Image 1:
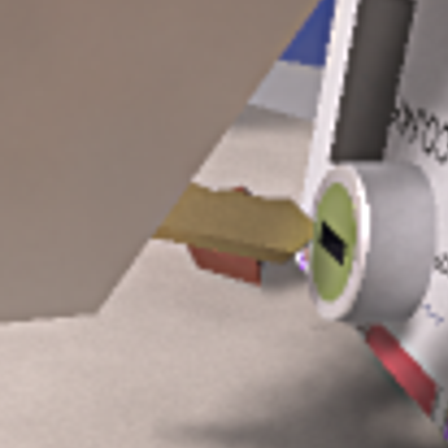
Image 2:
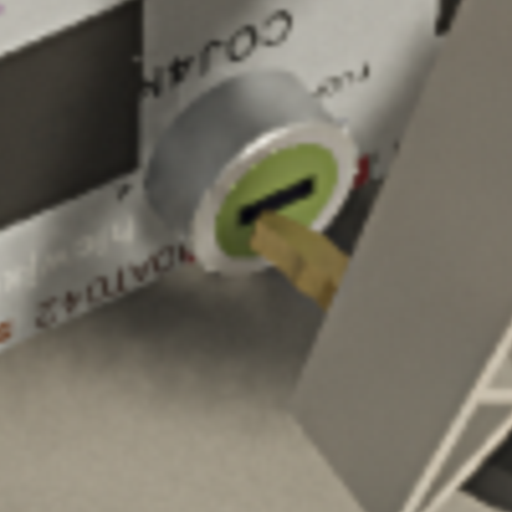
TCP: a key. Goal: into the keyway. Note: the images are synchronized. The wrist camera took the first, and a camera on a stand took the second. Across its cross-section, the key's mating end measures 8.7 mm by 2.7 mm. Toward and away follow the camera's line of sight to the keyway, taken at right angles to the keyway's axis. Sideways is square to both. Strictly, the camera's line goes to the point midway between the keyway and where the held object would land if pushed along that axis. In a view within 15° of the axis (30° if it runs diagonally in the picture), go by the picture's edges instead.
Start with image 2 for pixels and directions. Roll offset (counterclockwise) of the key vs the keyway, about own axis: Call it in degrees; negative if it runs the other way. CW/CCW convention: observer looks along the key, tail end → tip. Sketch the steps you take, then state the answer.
Across its tip, its midline runs from x=261, y=235 to x=272, y=212
Matched to the keyway, that would run from x=267, y=234 to x=266, y=213
So it's rolled about 35° clockwise
=> -35

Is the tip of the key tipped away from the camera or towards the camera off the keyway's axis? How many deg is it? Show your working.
Tip at x=267, y=224
30 mm back along its center line: x=439, y=381
If it were straight, that would be at x=440, y=422
The difference has a component of 27.1 px towards the camera
At about 5.51 px/mm, that's 27.1 / 5.51 = 4.9 mm
Its tail end leans asin(4.9 / 30) = 9° that way, so its tip points away from the camera
=> Away, 9°

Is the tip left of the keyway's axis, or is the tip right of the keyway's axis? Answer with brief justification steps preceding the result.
Tip at x=267, y=224, keyway at x=276, y=201
Gap along the axis ≈ 2.3 mm
Pushed straight in, it lands at x=254, y=209
Its miss has a component of 21.9 px left
Scale that way ≈ 10.15 px/mm
Offset = 21.9 / 10.15 = 2.2 mm
=> Left

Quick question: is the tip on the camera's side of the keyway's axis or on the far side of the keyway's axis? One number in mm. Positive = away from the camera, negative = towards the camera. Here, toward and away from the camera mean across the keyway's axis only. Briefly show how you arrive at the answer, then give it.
Image 2: tip at x=267, y=224, keyway at x=276, y=201
Image 1: tip at x=308, y=234, keyway at x=332, y=243
Let g be the gap along the axis, d the offset away from image 2's camera, and s the offset to the right in image 2
s ≈ -2.2 mm
In image 2 it looks 1.1 mm out along the axis: 0.83 g + 0.55 d = 1.1
In image 1 it looks -1.0 mm across the axis (down is positive): 0.99 d - 0.16 s = -1.0
Solving: g = 2.2 mm, d = -1.4 mm
=> -1.4
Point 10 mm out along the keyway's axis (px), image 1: x=253, y=242
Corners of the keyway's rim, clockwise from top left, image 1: x=323, y=219, x=347, y=244, x=342, y=268, x=318, y=242
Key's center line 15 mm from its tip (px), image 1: x=196, y=210
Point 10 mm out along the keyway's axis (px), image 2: x=332, y=265
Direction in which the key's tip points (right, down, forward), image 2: [-0.49, -0.46, 0.74]
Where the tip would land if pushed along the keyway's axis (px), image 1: x=326, y=234

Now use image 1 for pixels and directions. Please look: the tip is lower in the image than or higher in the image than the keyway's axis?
Higher

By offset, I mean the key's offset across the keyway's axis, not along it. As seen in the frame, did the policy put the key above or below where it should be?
Above
